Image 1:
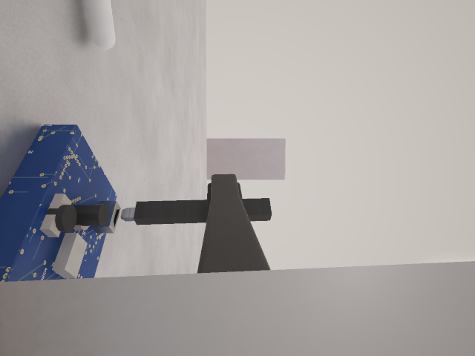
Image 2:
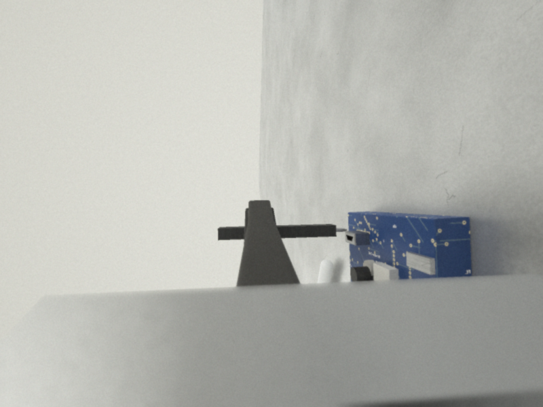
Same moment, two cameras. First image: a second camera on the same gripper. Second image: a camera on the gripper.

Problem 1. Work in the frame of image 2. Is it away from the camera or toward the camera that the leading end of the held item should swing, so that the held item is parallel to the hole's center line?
Away

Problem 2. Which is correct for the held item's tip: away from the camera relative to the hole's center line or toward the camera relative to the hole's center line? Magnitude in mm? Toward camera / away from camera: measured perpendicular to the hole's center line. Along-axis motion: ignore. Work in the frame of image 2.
2.8 mm away

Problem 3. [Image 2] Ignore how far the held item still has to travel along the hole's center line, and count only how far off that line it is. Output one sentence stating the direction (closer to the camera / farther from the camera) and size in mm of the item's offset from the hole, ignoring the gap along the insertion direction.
The item is 2.8 mm farther from the camera.
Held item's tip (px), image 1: (121, 213)
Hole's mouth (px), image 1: (116, 216)
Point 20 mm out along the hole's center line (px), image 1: (170, 216)
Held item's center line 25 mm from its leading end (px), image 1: (187, 211)
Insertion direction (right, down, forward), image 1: [-1.00, 0.00, -0.03]
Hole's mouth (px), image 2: (349, 238)
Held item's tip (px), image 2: (345, 229)
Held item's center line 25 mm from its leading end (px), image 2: (291, 231)
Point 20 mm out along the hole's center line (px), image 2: (305, 240)
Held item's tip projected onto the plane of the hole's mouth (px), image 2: (346, 229)
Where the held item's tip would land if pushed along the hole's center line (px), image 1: (120, 213)

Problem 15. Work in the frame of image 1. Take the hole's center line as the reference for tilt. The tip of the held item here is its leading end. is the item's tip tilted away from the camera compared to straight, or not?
no

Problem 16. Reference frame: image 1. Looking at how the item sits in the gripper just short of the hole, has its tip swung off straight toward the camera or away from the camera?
Its tip has swung 2° toward the camera.

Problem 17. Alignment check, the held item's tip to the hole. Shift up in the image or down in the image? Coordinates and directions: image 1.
Down

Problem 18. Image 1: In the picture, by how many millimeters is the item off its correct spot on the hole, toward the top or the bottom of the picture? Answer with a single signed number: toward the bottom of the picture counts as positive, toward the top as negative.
-1.2 mm
